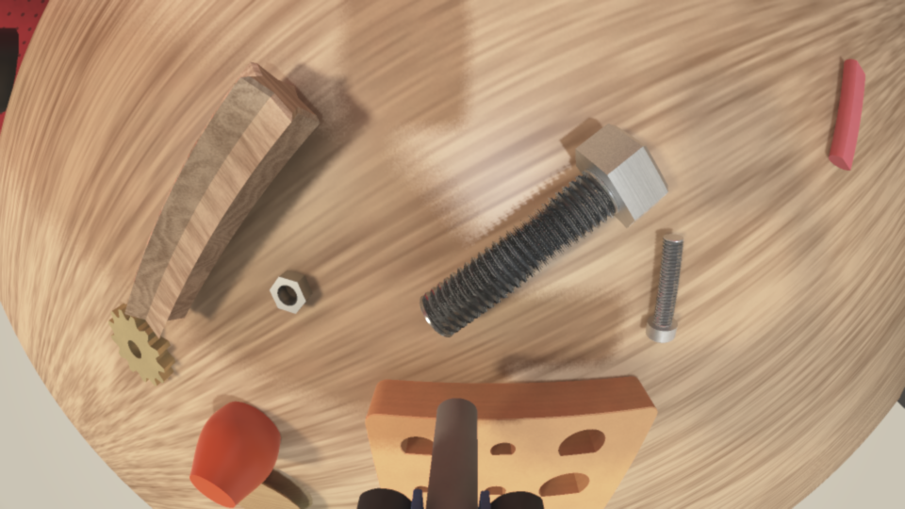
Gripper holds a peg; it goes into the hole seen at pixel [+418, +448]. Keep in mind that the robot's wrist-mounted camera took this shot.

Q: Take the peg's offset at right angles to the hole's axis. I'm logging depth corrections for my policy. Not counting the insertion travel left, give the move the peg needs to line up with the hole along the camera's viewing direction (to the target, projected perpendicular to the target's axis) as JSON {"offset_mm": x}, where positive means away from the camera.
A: {"offset_mm": 31.5}
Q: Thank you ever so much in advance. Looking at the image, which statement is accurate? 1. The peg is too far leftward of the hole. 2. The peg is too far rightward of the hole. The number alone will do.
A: 2
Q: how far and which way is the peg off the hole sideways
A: 11.8 mm right
